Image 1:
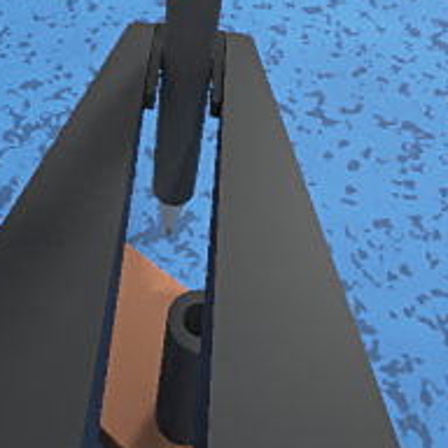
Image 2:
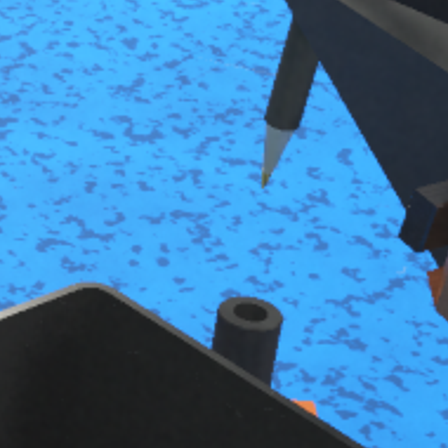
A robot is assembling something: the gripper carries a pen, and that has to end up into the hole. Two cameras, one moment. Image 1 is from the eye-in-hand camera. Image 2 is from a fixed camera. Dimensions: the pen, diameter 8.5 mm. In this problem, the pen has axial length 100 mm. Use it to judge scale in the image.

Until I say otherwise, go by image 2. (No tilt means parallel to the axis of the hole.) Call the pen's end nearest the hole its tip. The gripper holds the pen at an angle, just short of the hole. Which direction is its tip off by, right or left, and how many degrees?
Left, 5.3 degrees
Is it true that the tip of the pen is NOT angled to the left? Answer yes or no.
no
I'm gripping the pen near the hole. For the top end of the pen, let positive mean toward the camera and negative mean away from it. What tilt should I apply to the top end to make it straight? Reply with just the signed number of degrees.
-6.0
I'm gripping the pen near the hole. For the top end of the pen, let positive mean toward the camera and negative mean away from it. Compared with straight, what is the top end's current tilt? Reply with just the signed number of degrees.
6.0
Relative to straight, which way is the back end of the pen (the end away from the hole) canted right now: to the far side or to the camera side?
Camera side
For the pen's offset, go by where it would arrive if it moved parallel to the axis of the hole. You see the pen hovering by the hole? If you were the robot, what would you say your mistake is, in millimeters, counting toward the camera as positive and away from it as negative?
+12.7 mm
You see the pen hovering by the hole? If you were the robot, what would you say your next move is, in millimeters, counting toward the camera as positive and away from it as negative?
-12.7 mm
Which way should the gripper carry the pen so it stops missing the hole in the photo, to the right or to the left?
It should carry it to the right.
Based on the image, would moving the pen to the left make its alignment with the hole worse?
Yes
